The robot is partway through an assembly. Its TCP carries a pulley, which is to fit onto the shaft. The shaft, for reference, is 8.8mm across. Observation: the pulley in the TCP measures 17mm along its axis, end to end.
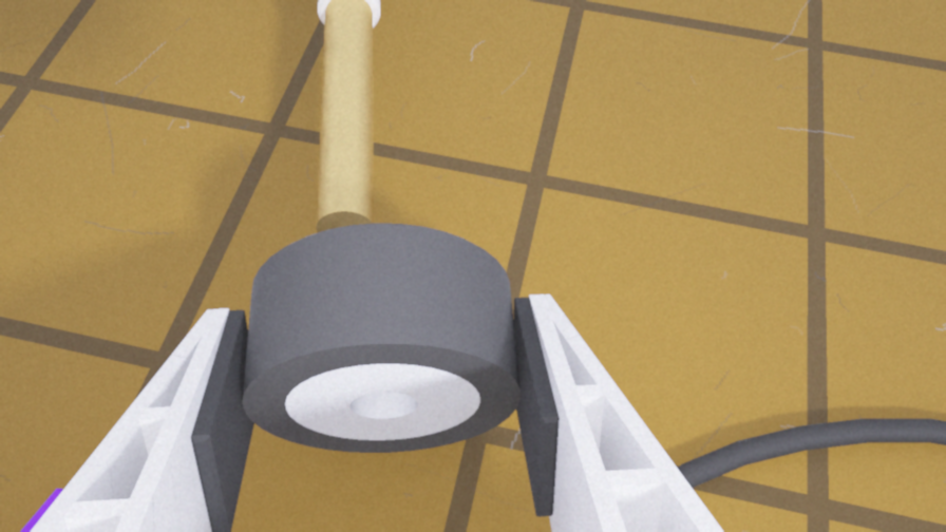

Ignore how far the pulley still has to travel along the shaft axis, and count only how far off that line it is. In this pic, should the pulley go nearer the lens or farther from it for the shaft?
Farther
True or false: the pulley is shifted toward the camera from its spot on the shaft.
True
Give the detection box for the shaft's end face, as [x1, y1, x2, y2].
[316, 211, 373, 244]
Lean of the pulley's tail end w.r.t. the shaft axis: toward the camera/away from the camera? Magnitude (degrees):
away, 2°
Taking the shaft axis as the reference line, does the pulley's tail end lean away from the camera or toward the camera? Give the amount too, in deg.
away, 2°
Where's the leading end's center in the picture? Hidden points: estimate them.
[383, 292]
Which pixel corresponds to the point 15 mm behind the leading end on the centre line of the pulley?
[383, 388]
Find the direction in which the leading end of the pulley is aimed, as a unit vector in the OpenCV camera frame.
[-0.06, -0.85, 0.53]
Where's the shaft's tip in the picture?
[345, 228]
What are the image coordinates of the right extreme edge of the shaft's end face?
[373, 228]
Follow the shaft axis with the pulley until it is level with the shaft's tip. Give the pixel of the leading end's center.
[382, 218]
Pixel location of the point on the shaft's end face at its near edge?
[344, 211]
